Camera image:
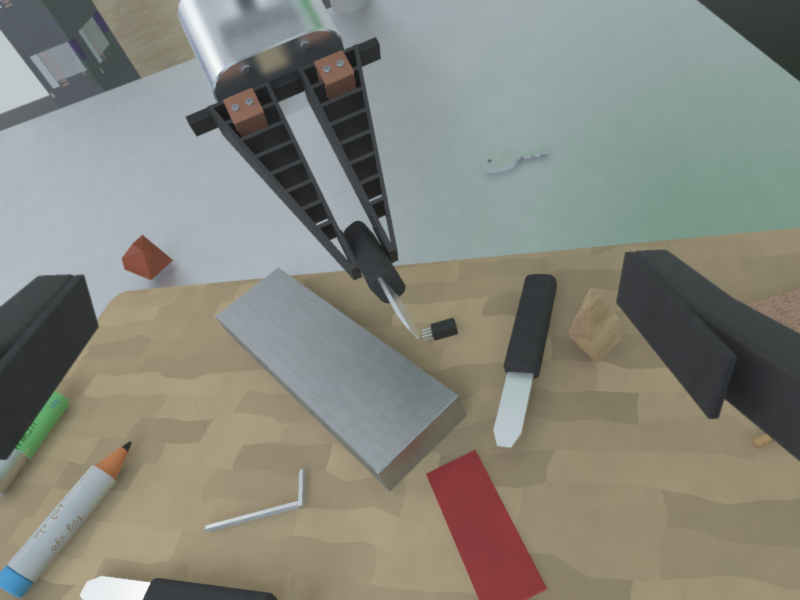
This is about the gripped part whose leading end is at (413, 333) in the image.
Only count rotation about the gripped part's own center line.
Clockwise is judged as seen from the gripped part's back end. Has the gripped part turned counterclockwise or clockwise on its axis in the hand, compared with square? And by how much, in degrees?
Clockwise, 18.5°
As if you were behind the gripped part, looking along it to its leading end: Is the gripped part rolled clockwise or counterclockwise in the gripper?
Clockwise
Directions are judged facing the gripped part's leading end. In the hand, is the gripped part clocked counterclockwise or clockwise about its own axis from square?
Counterclockwise
